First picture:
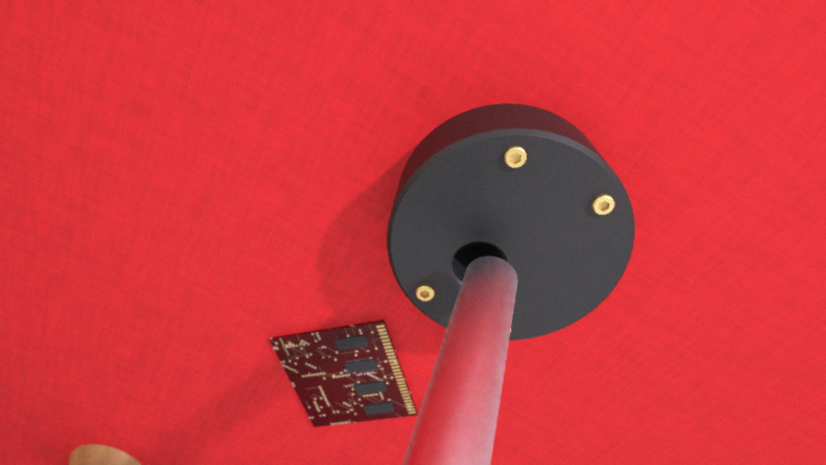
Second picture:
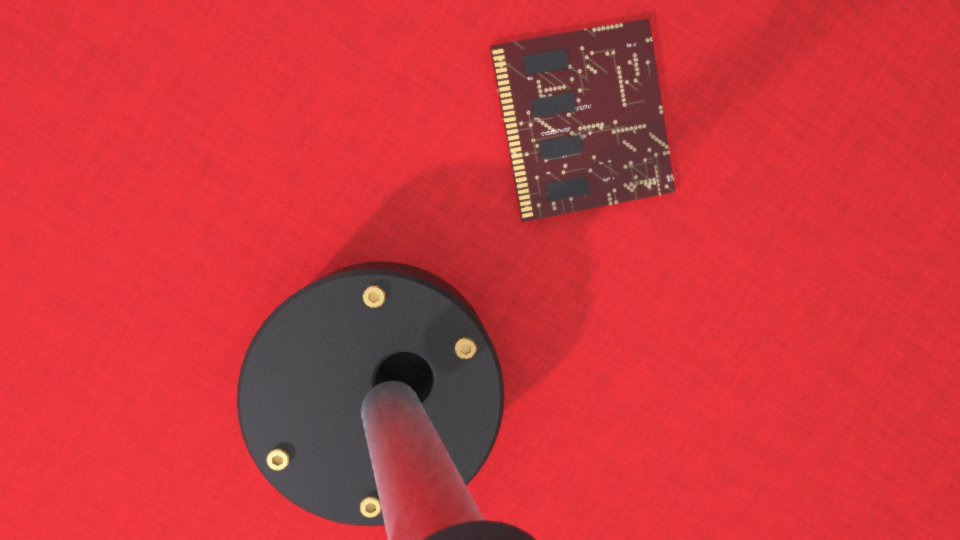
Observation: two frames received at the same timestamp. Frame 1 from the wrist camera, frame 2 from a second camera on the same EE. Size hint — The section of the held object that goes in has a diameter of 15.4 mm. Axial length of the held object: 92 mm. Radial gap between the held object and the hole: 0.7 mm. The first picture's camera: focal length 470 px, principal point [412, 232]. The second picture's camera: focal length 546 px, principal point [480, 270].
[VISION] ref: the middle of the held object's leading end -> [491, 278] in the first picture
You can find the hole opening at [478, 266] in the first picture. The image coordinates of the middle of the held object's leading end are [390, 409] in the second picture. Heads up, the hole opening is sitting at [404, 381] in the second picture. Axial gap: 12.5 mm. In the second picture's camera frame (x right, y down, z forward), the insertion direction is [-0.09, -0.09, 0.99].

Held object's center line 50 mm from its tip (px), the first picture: [458, 413]
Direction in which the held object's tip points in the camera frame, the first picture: [0.27, -0.47, 0.84]
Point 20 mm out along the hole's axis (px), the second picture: [400, 404]
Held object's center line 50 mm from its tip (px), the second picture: [426, 505]
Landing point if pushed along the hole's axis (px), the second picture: [393, 394]
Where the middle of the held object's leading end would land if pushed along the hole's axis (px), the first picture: [488, 256]

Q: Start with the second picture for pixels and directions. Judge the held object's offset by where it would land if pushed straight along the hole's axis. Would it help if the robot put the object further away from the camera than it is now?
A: No

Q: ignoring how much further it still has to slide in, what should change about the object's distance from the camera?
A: make it closer

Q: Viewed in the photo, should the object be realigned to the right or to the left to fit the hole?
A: Right
